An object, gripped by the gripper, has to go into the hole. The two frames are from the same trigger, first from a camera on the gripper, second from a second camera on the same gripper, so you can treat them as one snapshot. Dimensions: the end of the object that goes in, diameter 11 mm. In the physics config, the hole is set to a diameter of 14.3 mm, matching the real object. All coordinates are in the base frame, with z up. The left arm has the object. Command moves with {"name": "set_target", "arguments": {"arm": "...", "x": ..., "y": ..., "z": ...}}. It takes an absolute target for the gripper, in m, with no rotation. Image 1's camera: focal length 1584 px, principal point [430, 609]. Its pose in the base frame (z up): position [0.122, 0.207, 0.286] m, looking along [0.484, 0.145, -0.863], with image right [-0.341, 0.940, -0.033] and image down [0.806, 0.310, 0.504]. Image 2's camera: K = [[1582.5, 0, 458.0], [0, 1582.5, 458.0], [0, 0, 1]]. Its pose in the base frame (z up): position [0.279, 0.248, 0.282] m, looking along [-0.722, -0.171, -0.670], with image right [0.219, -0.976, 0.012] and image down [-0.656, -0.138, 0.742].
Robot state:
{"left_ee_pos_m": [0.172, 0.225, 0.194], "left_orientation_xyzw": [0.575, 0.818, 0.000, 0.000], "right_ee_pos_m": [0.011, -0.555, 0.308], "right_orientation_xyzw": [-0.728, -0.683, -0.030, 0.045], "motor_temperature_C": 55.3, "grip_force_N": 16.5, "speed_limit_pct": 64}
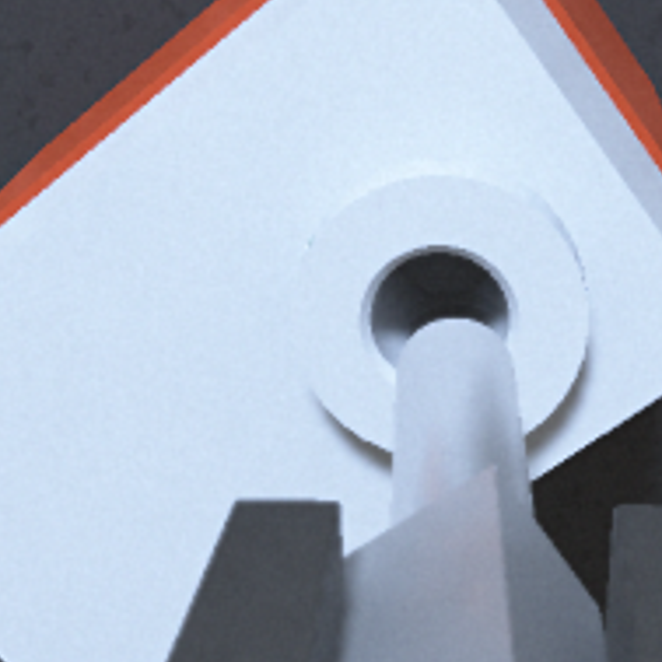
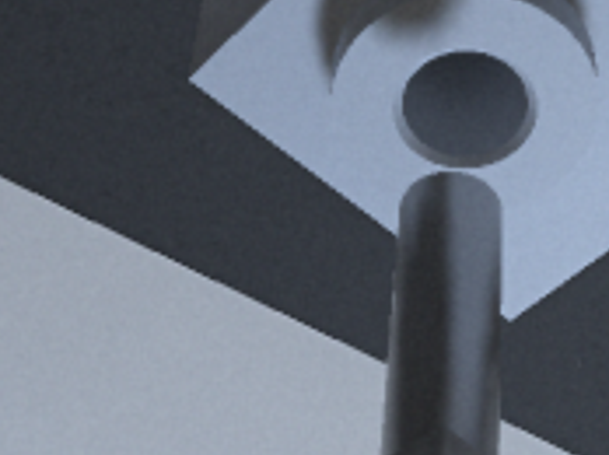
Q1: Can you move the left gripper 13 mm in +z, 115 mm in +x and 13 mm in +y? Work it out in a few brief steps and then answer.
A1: Now at [0.172, 0.225, 0.194]
Move by [0.115, 0.013, 0.013]
x: 0.172 + 0.115 = 0.287
y: 0.225 + 0.013 = 0.238
z: 0.194 + 0.013 = 0.207
Final answer: {"name": "set_target", "arguments": {"arm": "left", "x": 0.287, "y": 0.238, "z": 0.207}}
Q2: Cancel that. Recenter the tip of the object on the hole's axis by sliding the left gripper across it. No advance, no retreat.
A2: {"name": "set_target", "arguments": {"arm": "left", "x": 0.174, "y": 0.224, "z": 0.194}}
